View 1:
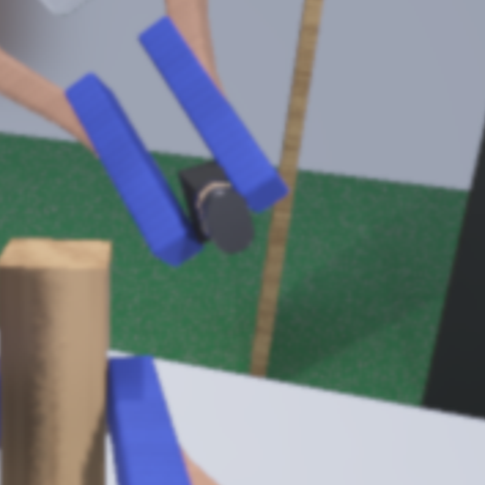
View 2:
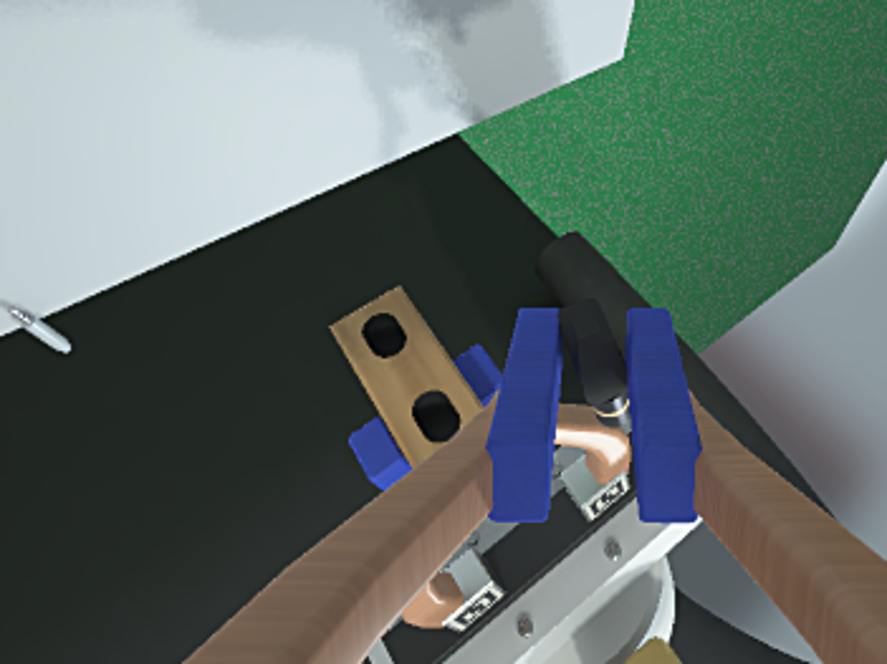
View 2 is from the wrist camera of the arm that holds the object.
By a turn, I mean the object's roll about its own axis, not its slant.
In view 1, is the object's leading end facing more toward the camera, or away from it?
toward

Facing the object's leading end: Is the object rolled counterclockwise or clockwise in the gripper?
clockwise

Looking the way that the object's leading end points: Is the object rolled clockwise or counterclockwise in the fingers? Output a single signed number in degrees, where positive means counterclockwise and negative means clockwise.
20
